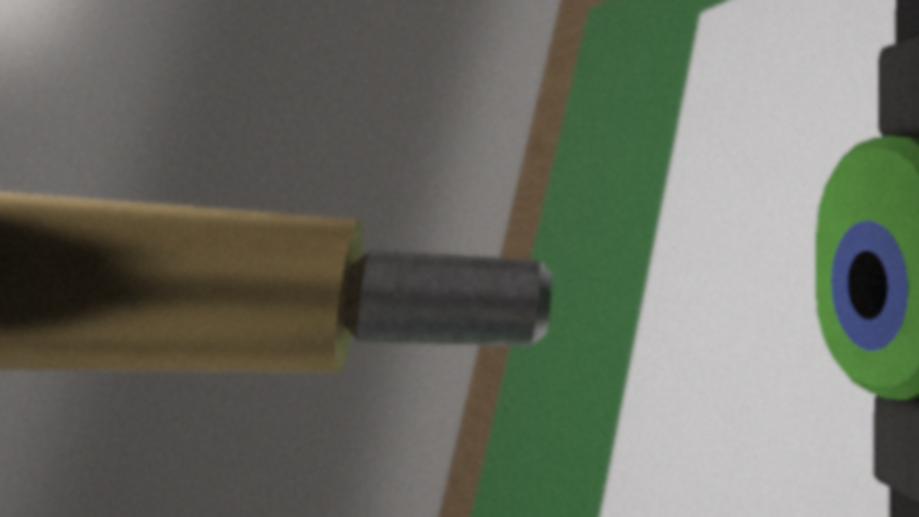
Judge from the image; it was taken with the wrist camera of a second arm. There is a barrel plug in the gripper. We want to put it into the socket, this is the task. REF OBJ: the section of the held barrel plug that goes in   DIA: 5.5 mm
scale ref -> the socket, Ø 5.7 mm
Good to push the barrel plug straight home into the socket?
Not yet. Swing the barrel plug's back end 6° toward the bottom of the picture and 10° nearer to the camera, pivoting on its tip. Then guide it straight in.

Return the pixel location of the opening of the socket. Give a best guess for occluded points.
(867, 285)

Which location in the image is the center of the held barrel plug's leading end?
(548, 303)

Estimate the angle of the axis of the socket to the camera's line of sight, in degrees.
54°

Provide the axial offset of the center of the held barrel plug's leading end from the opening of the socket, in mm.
25 mm

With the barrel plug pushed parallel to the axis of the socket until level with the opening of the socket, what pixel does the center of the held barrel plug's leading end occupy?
(866, 285)

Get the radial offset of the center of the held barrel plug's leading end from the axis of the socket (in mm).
0 mm

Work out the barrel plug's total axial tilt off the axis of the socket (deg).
12°
